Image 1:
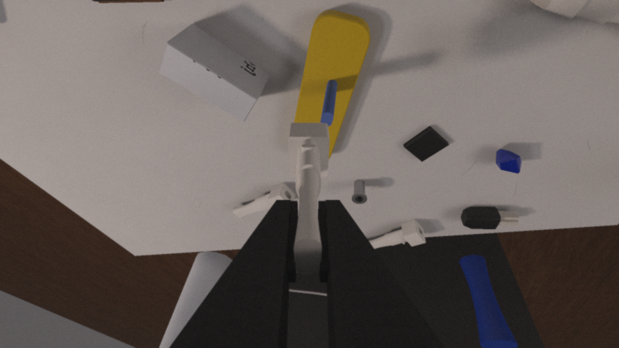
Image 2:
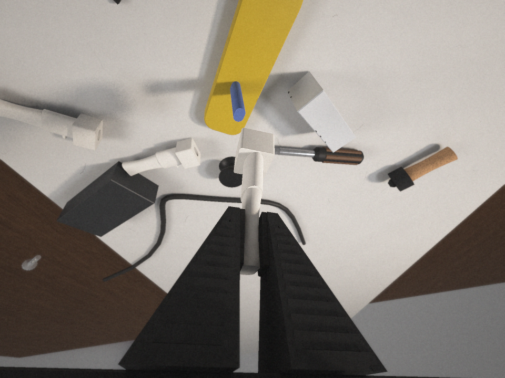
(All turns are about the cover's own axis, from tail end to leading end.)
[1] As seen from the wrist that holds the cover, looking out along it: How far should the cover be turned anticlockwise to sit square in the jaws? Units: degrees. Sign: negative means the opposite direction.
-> 1
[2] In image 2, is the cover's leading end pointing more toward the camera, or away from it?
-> away
